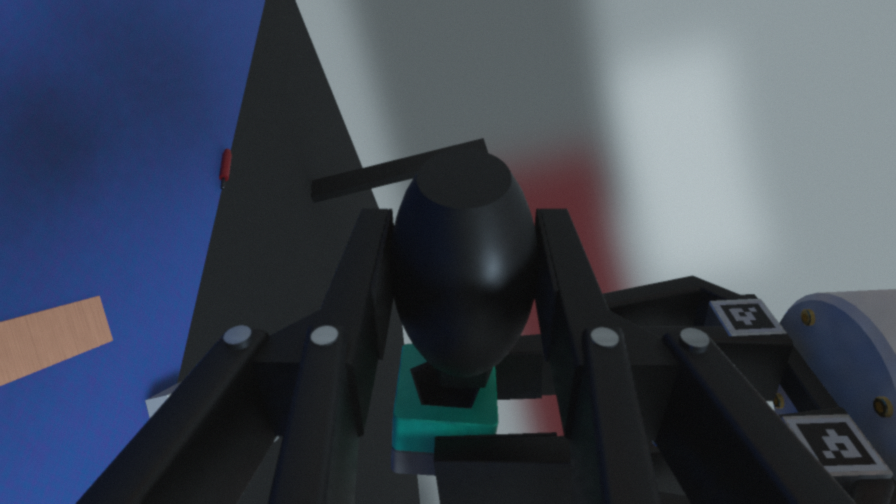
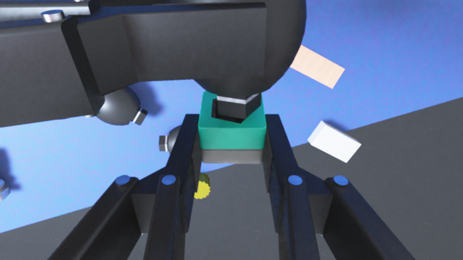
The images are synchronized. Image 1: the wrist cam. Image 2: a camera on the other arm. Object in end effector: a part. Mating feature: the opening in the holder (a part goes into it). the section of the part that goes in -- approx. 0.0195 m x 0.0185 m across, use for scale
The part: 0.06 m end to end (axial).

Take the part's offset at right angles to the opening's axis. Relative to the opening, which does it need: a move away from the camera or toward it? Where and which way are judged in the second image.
away
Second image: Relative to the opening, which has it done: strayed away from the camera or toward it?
toward
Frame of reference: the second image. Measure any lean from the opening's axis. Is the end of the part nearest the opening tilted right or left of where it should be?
right
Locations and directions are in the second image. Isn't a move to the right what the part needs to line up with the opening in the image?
No
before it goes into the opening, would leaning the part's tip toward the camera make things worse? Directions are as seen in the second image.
yes
